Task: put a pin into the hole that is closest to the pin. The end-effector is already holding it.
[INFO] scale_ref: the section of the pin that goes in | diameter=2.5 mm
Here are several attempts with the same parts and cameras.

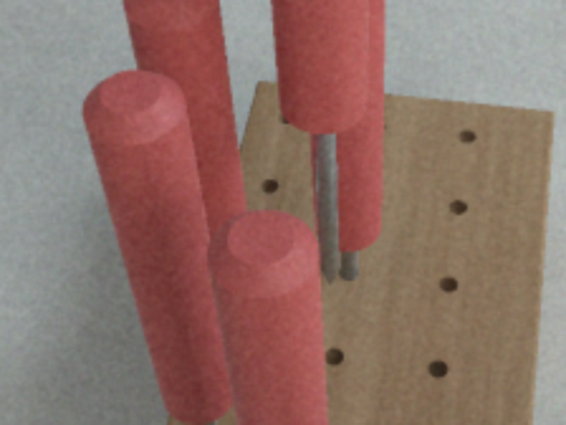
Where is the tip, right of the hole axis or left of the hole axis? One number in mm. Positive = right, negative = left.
0.0
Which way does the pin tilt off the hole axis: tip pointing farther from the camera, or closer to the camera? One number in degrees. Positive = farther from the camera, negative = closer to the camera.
0
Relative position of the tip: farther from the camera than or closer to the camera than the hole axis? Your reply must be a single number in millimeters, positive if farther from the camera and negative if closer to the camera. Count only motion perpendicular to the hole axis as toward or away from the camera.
-0.2

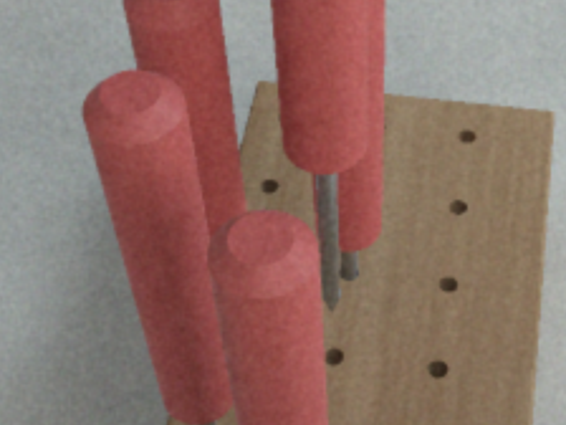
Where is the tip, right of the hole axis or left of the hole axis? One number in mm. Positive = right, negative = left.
0.0
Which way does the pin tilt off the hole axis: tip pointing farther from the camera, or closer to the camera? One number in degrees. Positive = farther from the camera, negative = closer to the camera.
0
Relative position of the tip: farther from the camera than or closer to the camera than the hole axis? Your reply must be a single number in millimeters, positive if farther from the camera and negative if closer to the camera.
0.0

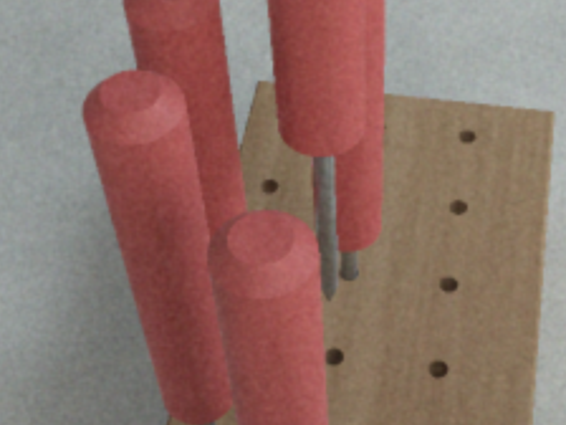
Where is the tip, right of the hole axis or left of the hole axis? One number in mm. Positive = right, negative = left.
-0.3
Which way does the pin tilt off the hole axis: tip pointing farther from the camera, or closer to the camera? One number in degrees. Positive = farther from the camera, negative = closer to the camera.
0
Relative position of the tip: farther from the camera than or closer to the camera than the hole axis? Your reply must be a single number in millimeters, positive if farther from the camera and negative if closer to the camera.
-0.9

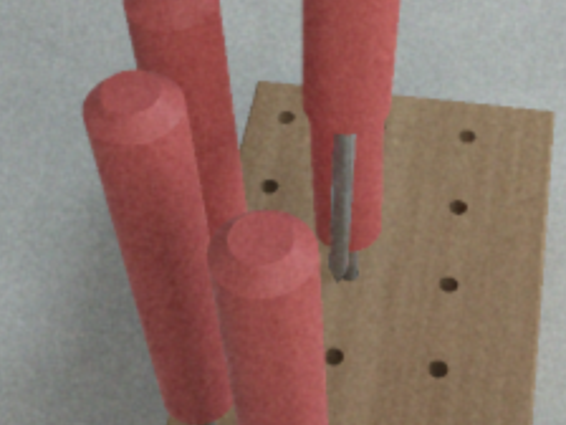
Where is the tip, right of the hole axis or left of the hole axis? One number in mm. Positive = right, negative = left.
0.9
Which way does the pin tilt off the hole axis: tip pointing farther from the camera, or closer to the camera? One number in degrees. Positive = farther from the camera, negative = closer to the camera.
1
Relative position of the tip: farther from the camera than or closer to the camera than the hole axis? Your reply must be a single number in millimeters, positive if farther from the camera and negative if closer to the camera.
-0.6

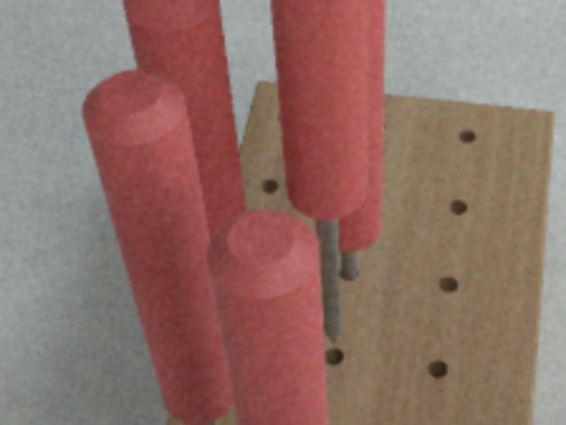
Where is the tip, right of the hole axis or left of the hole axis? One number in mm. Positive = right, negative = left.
0.0
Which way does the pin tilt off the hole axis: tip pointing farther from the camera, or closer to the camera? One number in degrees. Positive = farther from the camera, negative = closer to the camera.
0
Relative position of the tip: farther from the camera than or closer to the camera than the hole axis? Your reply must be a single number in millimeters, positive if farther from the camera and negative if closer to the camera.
0.0

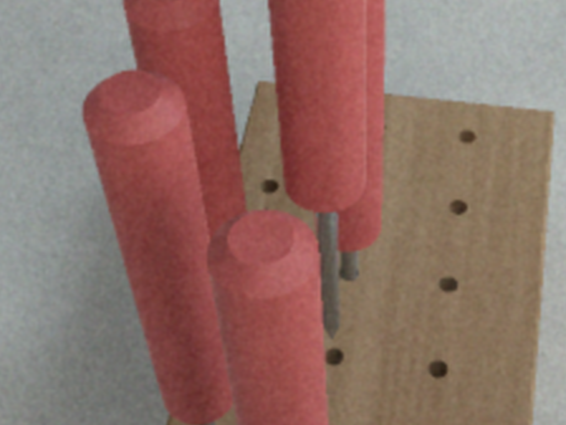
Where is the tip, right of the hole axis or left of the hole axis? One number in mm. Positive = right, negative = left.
-0.1
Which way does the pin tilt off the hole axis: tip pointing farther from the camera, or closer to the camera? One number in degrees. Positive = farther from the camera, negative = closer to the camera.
0
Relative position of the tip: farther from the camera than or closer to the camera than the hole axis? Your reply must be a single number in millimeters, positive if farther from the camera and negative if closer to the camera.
-0.1

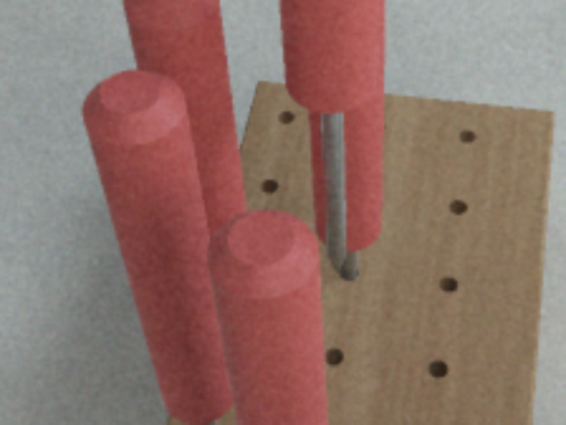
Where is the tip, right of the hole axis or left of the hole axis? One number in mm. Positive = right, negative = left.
0.9
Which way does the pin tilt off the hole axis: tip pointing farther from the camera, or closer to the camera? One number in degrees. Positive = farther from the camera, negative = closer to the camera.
0
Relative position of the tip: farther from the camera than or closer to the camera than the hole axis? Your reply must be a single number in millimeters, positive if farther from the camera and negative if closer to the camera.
-1.4
